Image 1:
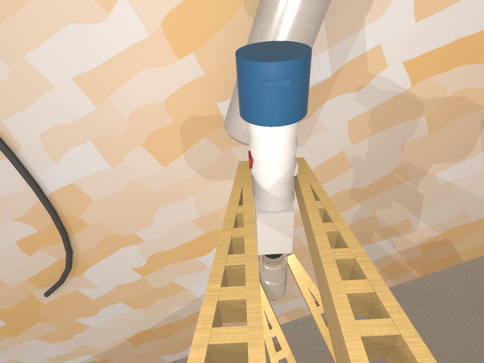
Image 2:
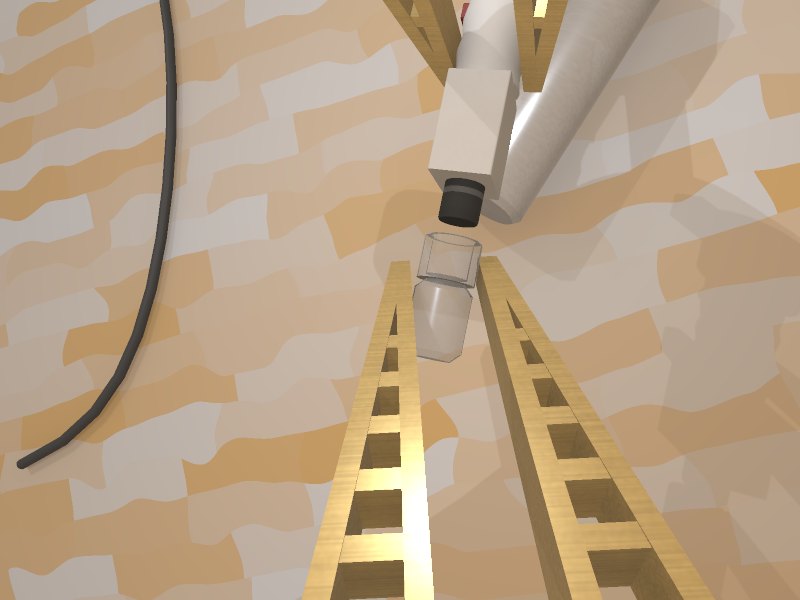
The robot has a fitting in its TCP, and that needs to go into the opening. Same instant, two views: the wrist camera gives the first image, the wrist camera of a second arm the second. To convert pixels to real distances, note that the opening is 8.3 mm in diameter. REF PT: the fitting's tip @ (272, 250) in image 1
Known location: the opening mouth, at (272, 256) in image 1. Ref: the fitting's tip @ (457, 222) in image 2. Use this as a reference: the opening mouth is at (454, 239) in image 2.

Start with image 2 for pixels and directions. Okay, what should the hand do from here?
It's lined up and straight, so slide it straight in.
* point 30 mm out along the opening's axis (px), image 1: (272, 199)
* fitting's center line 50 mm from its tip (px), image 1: (273, 137)
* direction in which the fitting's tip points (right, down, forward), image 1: [0.06, 0.79, 0.61]
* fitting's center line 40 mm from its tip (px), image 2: (496, 31)
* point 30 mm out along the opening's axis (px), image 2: (483, 95)
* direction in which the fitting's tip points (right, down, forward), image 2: [-0.20, 0.98, -0.05]
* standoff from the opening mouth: 3.6 mm
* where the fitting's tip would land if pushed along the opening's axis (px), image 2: (454, 239)
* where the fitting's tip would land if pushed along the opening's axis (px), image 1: (273, 256)
